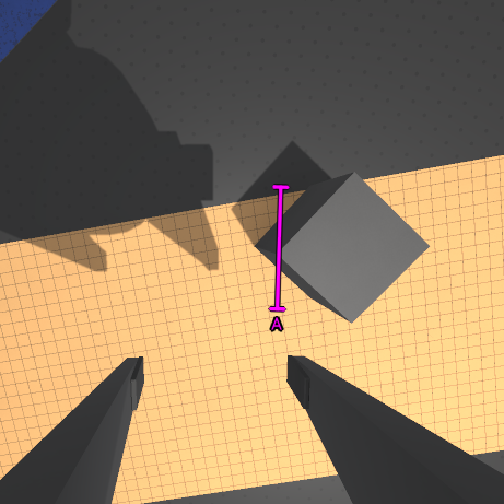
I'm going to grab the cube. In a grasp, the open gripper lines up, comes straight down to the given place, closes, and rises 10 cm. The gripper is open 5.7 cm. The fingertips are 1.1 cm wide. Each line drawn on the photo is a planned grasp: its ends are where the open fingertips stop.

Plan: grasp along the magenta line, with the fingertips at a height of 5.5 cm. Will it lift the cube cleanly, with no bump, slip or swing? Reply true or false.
false
